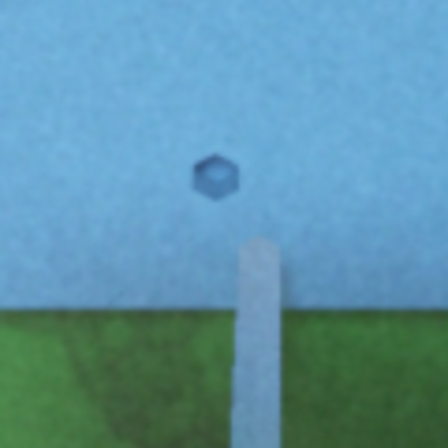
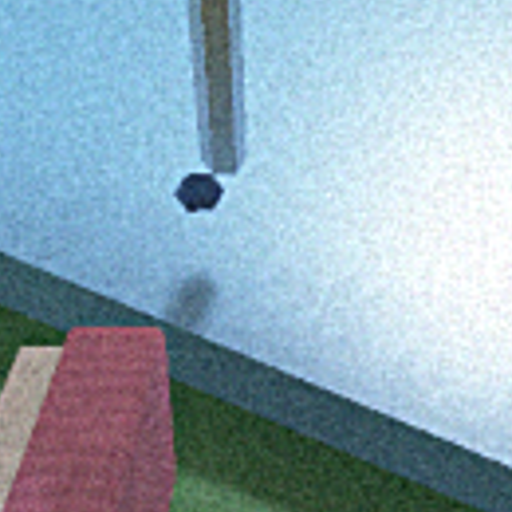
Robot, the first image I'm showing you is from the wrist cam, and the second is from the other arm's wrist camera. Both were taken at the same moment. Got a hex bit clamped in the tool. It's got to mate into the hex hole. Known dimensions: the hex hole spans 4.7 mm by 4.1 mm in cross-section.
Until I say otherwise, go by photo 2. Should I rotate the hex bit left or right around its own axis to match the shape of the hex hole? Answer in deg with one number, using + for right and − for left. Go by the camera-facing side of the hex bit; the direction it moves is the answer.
0

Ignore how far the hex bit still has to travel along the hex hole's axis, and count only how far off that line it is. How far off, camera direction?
4 mm too close to the camera.

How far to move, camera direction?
4 mm away from the camera.
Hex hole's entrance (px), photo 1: [215, 177]
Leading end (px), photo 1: [259, 255]
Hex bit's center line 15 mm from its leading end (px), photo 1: [257, 339]
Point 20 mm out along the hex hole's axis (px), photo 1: [208, 277]
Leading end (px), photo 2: [223, 160]
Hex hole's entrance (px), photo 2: [199, 192]
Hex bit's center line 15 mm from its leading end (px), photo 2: [217, 53]
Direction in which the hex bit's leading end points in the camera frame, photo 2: [-0.06, 0.53, 0.84]
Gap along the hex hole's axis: 11 mm
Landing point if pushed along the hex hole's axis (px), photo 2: [227, 227]
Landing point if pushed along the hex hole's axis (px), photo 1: [260, 200]

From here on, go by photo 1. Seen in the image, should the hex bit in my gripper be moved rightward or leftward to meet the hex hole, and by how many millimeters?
Leftward, 4 mm
